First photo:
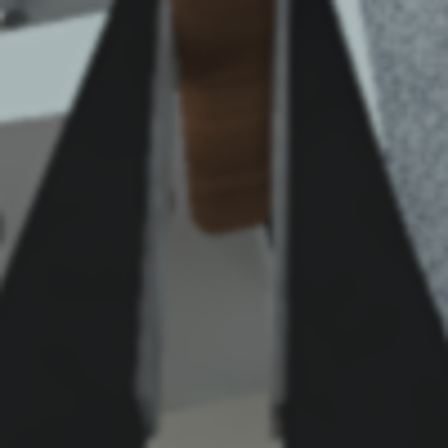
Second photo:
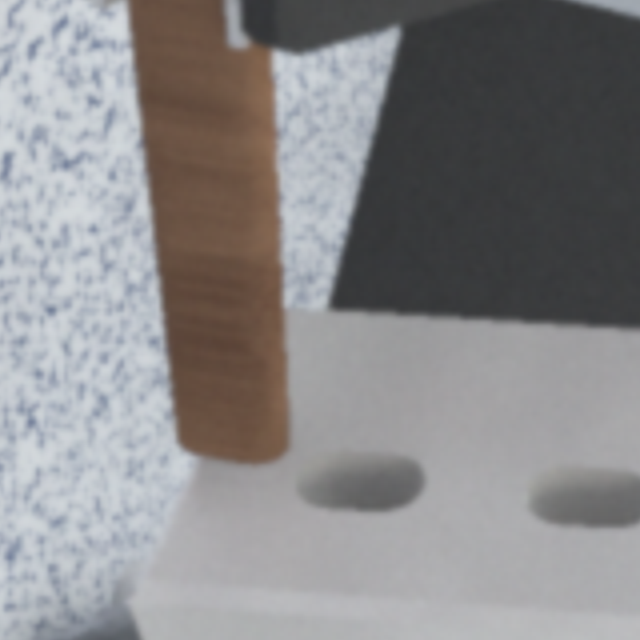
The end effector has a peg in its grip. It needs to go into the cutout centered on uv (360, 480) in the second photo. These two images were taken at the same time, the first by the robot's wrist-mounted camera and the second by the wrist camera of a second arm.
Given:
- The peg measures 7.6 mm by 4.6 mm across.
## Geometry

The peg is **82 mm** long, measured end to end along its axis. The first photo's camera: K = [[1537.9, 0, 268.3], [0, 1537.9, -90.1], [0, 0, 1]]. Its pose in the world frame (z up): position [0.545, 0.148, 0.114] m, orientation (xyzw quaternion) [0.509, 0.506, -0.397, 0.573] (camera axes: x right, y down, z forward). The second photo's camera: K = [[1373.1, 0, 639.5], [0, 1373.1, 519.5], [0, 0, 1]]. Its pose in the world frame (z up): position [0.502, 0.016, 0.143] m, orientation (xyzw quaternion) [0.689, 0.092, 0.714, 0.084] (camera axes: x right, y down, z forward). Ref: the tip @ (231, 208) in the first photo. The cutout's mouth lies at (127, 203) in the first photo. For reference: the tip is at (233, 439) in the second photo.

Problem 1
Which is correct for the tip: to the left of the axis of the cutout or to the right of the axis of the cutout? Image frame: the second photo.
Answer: Left
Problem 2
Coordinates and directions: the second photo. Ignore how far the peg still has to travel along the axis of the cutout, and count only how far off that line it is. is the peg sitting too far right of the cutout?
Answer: no
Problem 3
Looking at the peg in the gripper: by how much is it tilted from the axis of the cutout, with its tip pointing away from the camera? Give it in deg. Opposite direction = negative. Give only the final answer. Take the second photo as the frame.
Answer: -1
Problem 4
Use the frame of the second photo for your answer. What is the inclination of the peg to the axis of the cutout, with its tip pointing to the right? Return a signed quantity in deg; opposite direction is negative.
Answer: -7
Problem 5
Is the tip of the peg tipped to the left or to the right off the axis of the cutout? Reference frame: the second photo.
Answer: Left
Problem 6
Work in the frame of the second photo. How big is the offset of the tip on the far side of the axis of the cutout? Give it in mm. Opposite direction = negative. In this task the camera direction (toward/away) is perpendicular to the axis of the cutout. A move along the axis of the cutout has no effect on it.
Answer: 5.8
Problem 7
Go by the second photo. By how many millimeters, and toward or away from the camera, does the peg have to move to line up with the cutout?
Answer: 5.8 mm toward the camera.
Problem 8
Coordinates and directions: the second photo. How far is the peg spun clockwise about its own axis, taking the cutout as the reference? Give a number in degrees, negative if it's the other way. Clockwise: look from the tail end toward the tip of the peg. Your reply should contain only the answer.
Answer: 2
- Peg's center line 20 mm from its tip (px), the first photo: (228, 114)
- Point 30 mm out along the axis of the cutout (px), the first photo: (137, 19)
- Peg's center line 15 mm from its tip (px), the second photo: (218, 243)
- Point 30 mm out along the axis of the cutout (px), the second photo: (284, 48)
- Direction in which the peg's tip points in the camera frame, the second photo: [-0.13, 0.74, 0.65]
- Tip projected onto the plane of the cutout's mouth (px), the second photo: (235, 446)
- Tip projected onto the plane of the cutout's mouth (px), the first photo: (231, 211)
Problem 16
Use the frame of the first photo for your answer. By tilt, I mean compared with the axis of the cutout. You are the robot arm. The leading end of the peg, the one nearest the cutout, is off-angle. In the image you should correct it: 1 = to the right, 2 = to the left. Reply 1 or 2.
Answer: 2
